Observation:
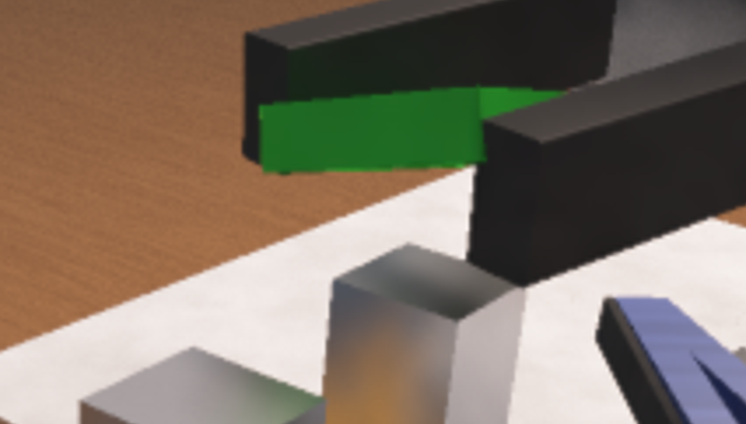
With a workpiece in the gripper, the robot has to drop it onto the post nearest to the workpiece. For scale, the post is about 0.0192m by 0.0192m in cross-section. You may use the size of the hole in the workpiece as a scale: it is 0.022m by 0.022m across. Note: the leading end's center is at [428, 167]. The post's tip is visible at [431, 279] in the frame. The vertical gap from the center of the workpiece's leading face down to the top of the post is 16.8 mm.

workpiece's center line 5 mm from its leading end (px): [427, 127]
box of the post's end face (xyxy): [332, 242, 529, 321]
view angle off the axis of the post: 68°
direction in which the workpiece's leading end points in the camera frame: [0.04, 1.00, 0.07]
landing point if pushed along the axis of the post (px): [413, 289]
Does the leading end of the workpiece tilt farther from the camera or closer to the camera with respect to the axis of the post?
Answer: closer
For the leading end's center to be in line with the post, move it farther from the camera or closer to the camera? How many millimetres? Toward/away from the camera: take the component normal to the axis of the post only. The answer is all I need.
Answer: 4 mm farther
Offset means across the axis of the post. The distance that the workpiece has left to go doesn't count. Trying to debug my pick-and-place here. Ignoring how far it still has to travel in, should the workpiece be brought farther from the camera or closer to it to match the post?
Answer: Farther
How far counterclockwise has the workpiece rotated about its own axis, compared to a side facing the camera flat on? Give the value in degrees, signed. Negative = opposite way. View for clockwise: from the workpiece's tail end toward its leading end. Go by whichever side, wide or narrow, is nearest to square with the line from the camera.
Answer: -31
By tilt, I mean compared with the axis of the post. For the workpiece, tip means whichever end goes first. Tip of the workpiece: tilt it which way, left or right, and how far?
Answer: 9° to the left
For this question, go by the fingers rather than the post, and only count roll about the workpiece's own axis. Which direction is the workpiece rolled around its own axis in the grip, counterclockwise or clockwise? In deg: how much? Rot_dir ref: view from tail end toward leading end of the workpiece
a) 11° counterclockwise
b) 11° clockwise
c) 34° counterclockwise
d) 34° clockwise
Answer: a
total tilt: 20°
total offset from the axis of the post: 5 mm
